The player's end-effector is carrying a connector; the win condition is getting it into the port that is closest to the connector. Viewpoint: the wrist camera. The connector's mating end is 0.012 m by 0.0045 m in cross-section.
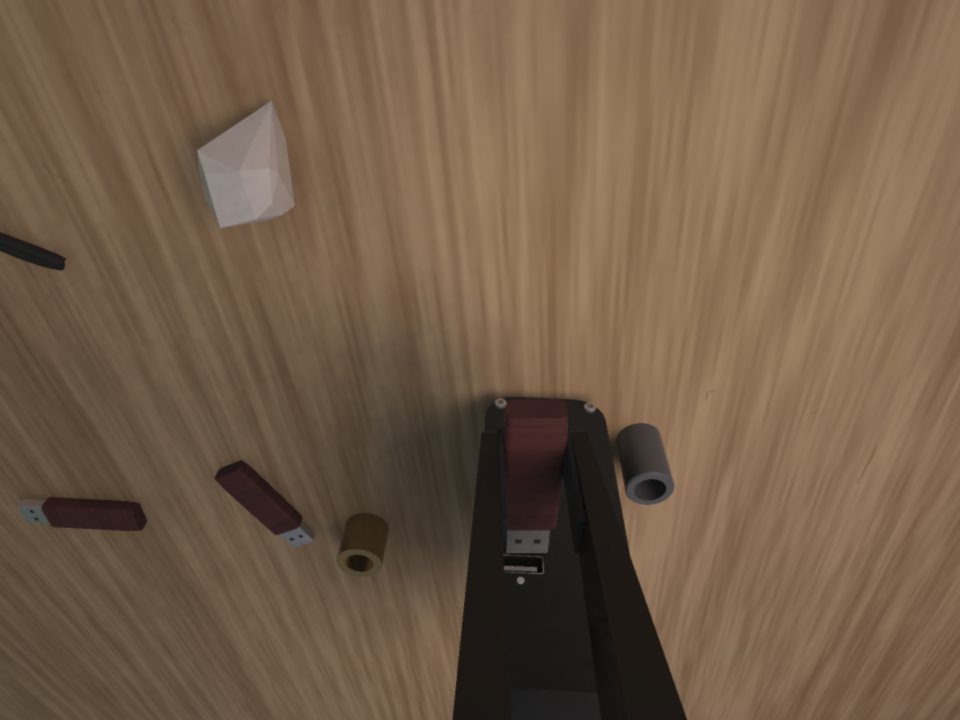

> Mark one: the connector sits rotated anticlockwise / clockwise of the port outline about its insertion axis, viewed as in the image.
anticlockwise
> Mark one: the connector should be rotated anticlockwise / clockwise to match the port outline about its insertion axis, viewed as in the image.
clockwise
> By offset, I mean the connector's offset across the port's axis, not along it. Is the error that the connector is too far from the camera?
Yes
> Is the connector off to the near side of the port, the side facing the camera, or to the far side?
far
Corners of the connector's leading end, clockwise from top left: (505, 540), (546, 540), (547, 553), (505, 553)
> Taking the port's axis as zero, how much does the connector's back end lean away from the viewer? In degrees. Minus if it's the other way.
-1
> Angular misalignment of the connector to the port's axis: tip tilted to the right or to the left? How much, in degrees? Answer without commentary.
1° right
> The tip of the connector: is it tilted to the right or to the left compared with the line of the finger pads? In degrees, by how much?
0°
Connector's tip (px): (526, 546)
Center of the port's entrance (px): (520, 564)
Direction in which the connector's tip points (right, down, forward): [0.00, 0.79, 0.61]
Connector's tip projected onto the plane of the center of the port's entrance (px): (525, 553)
